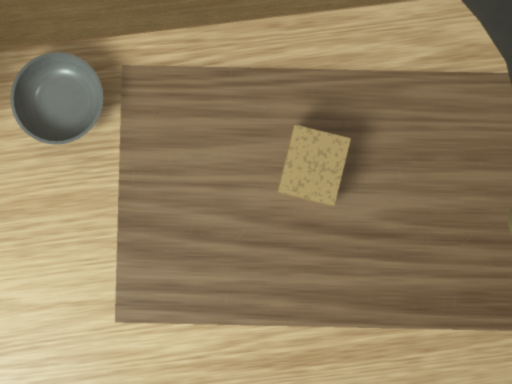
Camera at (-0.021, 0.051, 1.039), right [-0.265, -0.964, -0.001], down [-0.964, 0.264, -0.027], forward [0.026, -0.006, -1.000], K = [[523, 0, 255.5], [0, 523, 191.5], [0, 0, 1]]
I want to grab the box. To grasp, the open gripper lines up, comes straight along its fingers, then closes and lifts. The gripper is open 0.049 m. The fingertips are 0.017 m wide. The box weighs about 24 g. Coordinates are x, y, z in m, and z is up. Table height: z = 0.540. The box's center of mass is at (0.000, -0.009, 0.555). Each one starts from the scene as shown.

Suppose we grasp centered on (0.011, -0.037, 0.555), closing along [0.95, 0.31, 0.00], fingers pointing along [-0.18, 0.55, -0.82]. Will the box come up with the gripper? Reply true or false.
false

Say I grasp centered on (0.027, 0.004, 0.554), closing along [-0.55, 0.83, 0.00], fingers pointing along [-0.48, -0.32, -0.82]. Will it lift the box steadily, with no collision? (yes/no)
no
